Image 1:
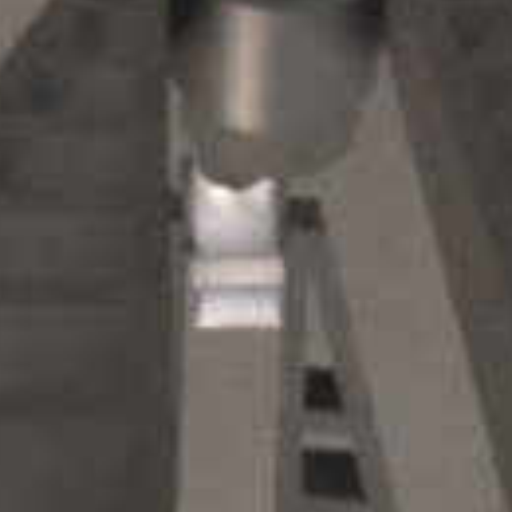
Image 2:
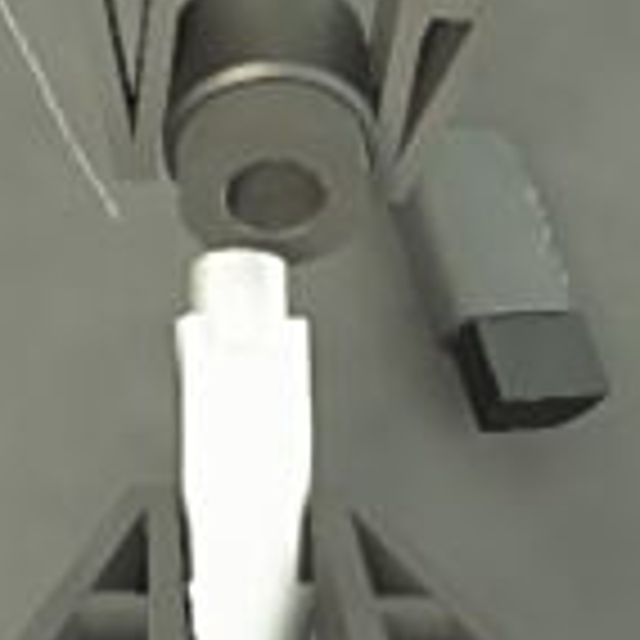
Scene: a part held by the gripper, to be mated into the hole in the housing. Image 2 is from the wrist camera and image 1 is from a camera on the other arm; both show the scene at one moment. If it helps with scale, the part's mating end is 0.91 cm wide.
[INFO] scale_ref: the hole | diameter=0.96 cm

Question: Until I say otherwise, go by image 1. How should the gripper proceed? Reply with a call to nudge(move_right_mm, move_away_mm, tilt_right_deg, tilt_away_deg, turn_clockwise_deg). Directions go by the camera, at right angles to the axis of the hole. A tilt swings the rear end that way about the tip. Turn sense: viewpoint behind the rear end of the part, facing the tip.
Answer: nudge(3.6, -1.5, -1, -25, 0)
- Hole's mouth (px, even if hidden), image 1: (269, 112)
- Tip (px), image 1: (233, 153)
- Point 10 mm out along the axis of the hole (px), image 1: (266, 181)
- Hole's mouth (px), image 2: (274, 200)
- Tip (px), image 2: (238, 266)
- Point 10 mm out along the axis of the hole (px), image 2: (279, 273)
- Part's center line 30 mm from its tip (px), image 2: (244, 582)
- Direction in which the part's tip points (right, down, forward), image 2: [0.00, -0.93, 0.37]
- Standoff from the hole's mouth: 7.7 mm
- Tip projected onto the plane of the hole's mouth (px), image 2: (236, 210)
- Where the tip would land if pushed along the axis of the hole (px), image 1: (235, 100)
